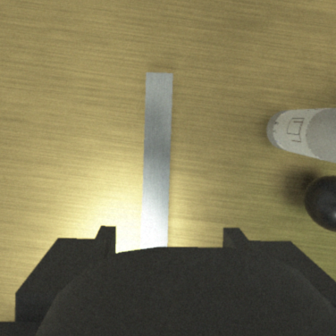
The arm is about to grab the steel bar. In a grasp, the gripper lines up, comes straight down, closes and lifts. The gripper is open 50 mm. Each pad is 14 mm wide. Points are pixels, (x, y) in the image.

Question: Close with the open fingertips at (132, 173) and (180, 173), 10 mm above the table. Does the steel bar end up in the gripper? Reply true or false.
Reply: true
